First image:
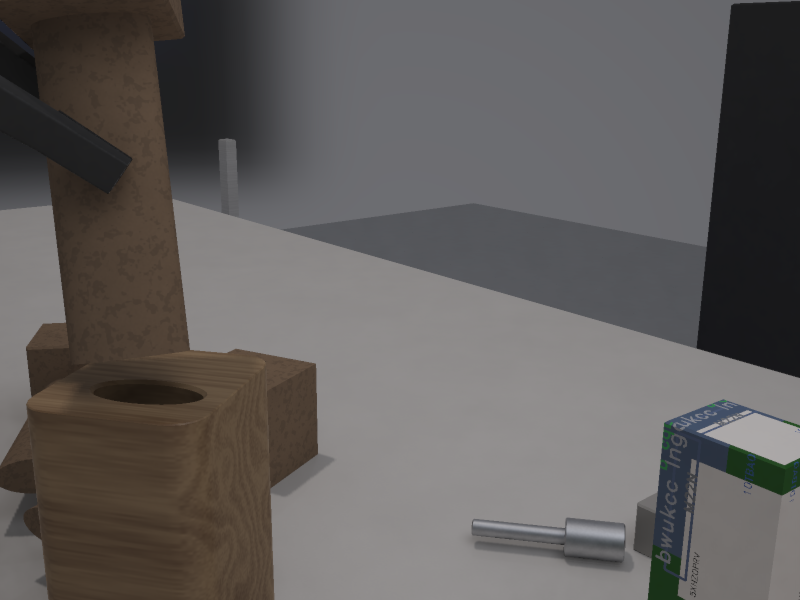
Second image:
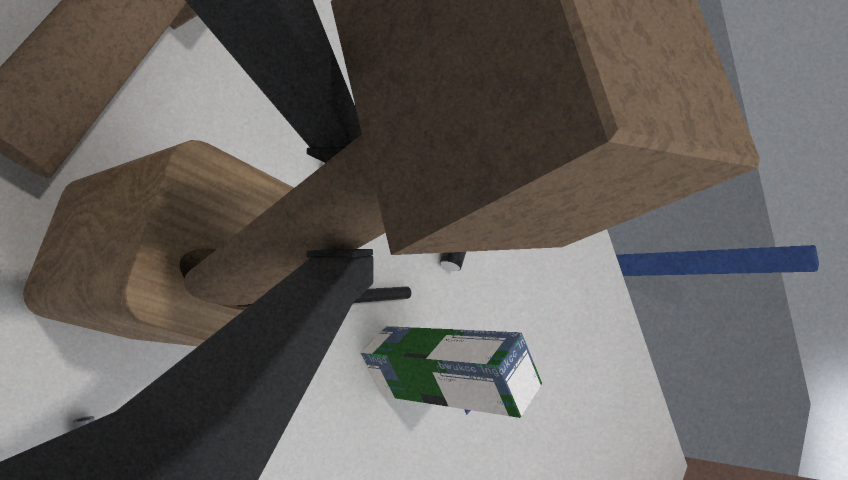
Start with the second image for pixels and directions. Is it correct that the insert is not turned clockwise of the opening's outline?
Yes

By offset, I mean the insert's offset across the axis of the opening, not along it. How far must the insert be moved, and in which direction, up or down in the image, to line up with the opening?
0.7 mm up

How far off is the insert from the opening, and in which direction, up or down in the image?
0.7 mm down

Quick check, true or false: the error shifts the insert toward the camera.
True

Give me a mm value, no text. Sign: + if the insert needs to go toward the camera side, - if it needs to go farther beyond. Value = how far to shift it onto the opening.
-3.6

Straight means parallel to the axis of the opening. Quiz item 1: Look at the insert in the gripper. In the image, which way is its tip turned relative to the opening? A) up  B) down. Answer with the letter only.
B

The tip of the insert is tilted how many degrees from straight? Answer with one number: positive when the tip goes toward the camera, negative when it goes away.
-6°

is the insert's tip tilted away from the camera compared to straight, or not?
yes
